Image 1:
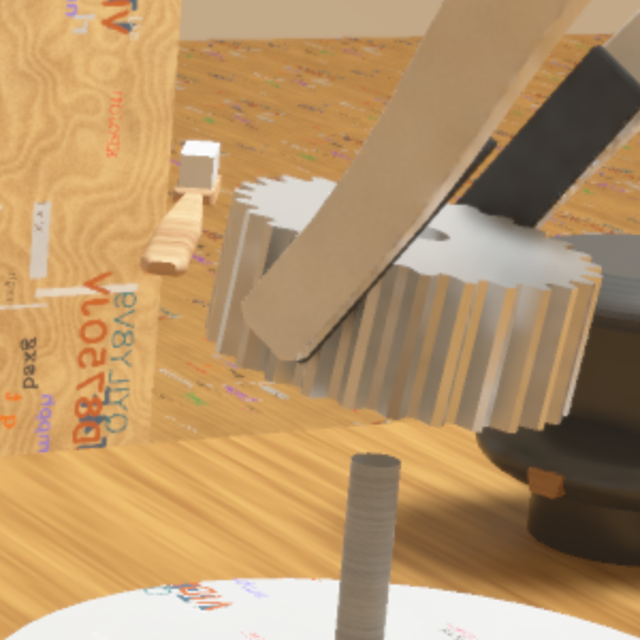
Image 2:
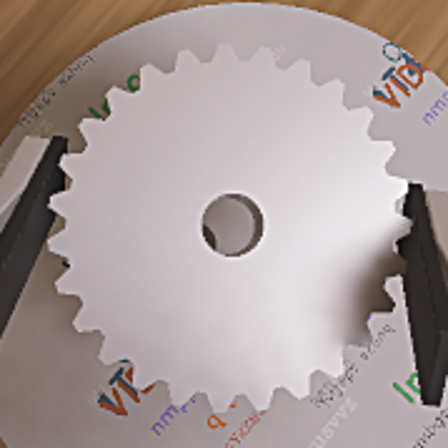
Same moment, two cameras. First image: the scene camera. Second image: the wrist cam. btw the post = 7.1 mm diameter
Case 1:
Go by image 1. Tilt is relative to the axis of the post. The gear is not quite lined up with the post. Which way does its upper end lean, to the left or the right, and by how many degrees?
To the right, 8°
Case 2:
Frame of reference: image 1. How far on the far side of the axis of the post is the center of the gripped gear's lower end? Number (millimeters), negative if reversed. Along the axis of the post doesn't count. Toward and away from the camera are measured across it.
+5
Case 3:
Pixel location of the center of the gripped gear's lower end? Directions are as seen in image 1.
[386, 368]
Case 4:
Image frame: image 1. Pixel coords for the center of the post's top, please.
[376, 459]
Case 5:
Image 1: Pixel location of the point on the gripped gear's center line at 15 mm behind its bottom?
[409, 266]
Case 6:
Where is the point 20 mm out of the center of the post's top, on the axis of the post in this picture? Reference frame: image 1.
[388, 321]
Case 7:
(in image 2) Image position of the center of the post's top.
[195, 243]
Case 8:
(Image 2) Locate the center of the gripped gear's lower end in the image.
[226, 226]
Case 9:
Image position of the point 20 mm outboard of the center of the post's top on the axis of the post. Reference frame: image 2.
[194, 227]
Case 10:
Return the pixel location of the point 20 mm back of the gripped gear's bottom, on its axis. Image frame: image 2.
[232, 225]
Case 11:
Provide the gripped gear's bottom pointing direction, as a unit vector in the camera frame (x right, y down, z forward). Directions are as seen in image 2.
[-0.09, 0.12, 0.99]
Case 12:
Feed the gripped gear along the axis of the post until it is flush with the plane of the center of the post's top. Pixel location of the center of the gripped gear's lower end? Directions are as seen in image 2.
[225, 236]
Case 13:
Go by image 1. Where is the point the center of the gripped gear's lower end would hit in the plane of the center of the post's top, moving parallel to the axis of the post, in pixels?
[378, 450]
